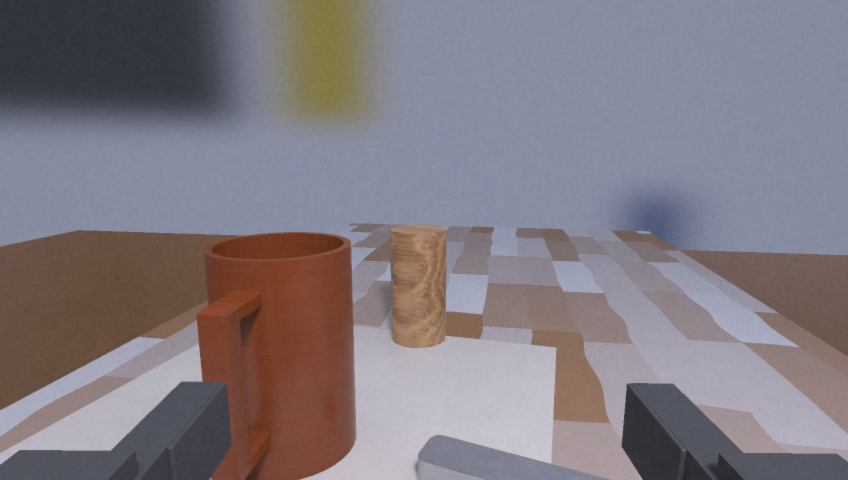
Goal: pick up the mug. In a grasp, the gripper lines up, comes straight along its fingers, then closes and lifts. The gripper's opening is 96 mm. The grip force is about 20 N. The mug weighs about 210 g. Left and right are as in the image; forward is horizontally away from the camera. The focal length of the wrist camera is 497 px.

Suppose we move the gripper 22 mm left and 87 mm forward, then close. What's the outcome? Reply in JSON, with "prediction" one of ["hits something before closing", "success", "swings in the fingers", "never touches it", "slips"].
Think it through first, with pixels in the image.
Open fingertips: (257, 301) and (488, 301)
Their height above the table: 88 mm
Way in: a finger hits the mug at (227, 336).
Answer: {"prediction": "hits something before closing"}
